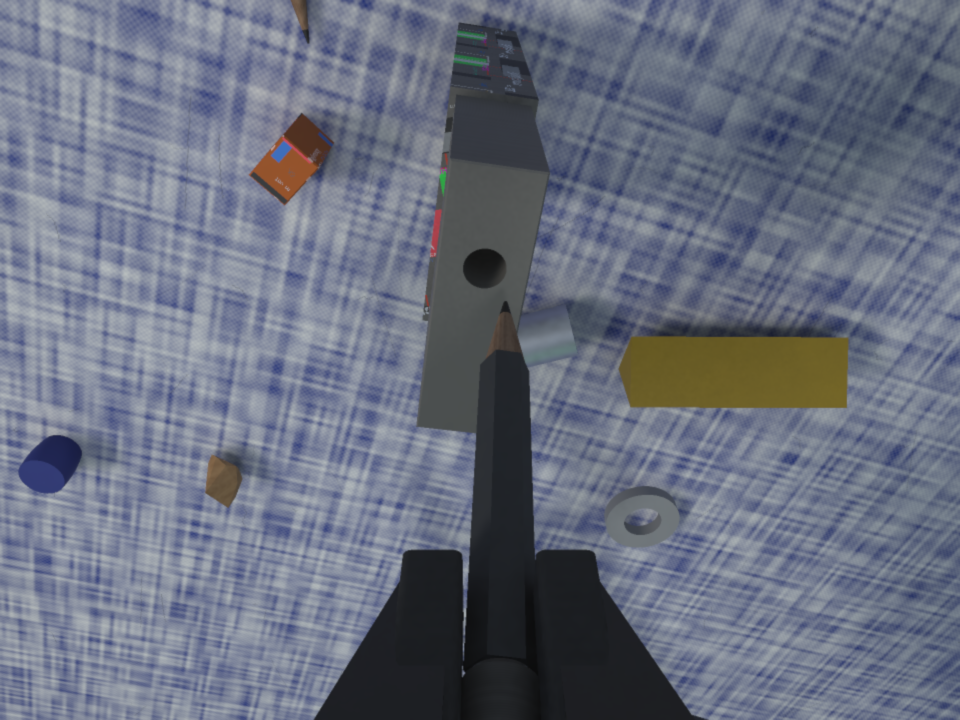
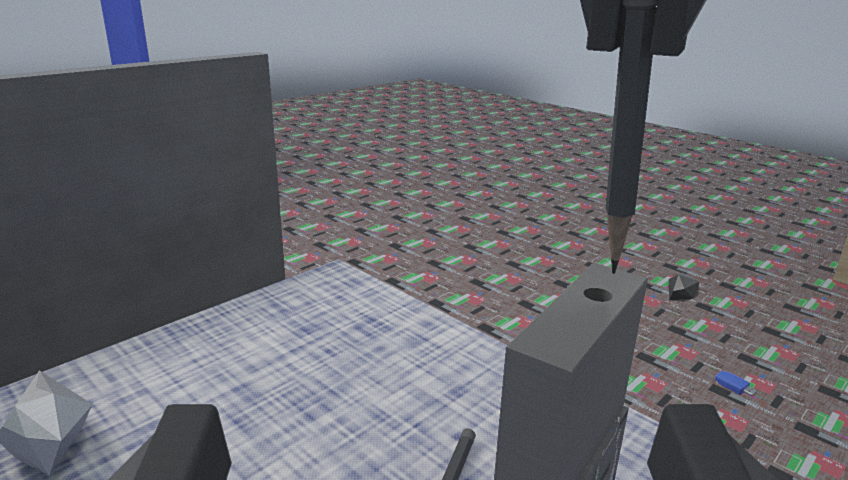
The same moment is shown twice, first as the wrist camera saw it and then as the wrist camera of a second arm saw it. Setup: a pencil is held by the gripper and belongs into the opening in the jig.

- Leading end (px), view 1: x=505, y=302
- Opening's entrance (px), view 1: x=484, y=268
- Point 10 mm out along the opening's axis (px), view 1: x=485, y=289
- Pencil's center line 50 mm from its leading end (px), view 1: x=503, y=475
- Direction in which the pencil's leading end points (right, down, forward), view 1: [0.04, -0.61, 0.79]
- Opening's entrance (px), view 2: x=597, y=294
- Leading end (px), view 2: x=613, y=273
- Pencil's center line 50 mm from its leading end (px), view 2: x=628, y=126
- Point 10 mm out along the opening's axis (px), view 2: x=602, y=268
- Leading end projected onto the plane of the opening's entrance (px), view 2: x=609, y=301
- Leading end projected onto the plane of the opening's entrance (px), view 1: x=503, y=280

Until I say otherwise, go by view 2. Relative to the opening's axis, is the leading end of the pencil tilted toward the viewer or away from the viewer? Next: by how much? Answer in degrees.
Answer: Away, 5°

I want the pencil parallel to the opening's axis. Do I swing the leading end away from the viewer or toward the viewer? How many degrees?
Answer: Toward, 5°

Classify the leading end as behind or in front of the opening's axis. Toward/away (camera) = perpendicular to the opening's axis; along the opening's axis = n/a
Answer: In front
